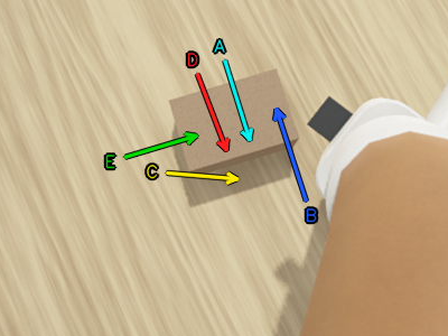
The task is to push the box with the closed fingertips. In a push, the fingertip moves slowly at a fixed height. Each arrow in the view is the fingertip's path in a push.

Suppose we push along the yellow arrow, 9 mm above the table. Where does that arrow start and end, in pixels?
From (167, 173) to (236, 178)

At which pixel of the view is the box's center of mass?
(234, 124)

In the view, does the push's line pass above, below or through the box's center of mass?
Below it

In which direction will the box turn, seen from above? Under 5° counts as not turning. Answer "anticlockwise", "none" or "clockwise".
anticlockwise
